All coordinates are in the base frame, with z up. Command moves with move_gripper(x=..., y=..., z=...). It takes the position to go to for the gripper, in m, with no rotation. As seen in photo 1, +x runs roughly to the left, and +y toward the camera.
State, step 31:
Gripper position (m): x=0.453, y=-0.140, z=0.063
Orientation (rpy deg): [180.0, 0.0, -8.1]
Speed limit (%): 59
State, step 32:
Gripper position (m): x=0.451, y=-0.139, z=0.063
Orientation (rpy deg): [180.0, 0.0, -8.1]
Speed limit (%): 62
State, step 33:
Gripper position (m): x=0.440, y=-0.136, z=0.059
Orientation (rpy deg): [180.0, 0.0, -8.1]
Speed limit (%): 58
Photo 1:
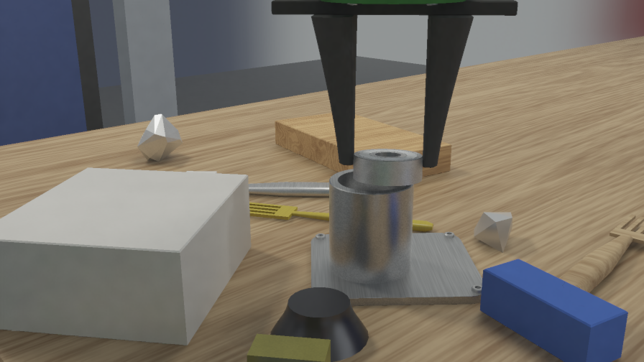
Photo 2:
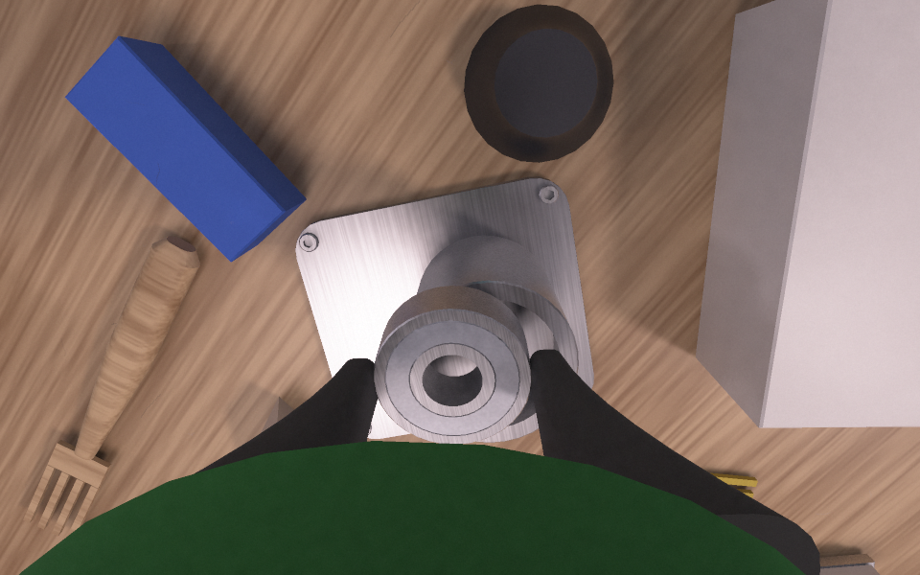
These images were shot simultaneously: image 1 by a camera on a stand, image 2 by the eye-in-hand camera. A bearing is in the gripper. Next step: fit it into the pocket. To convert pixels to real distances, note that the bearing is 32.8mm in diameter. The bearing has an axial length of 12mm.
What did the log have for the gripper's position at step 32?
x=0.451, y=-0.139, z=0.063
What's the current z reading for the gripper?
0.059 m
